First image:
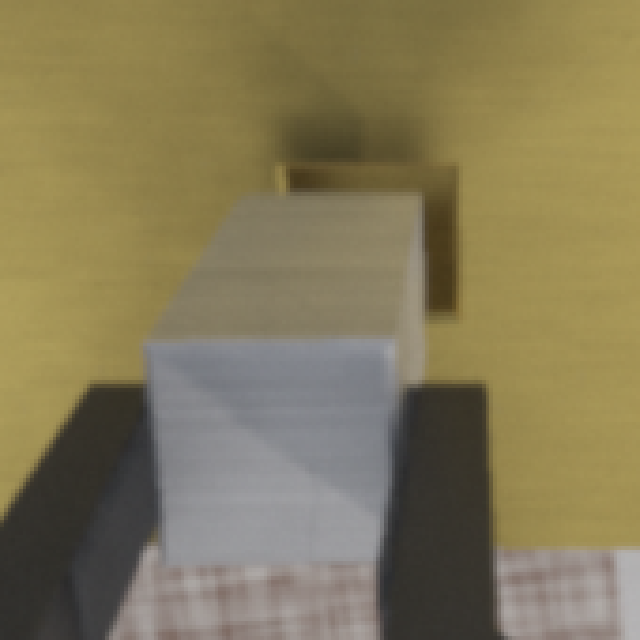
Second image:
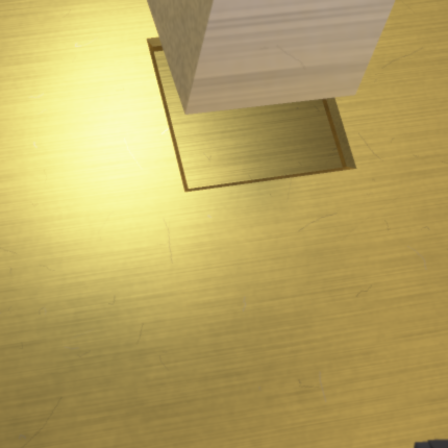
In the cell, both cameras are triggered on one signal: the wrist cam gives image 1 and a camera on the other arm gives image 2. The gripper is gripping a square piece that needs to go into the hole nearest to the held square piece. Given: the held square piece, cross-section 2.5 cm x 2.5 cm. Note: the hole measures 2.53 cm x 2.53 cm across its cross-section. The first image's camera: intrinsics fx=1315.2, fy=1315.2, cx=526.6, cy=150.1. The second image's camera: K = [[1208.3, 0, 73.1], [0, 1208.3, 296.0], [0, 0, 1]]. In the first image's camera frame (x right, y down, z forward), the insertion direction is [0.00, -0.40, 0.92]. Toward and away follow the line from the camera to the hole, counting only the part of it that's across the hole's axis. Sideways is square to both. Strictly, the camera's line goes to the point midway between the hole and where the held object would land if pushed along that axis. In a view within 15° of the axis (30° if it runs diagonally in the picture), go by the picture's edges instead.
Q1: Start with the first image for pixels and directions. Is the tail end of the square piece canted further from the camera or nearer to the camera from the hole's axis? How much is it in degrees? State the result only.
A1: nearer, 10 deg

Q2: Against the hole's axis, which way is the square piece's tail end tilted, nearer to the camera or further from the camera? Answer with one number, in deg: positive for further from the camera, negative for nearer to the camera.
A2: -10

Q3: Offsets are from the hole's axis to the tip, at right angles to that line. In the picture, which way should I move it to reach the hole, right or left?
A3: right

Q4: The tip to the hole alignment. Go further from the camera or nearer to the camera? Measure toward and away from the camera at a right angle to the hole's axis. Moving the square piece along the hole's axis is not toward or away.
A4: further
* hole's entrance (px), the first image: (371, 245)
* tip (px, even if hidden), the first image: (335, 276)
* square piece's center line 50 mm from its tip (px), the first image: (283, 432)
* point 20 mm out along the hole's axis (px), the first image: (355, 311)
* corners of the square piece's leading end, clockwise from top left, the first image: (249, 199), (415, 197), (418, 351), (258, 353)
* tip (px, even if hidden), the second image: (244, 42)
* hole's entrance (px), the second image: (249, 102)
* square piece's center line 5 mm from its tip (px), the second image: (251, 18)
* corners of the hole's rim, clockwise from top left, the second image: (153, 43), (306, 24), (348, 163), (189, 185)
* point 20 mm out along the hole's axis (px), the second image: (281, 28)
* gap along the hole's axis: 13.9 mm
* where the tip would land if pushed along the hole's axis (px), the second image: (225, 93)
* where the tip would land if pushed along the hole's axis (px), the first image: (347, 232)
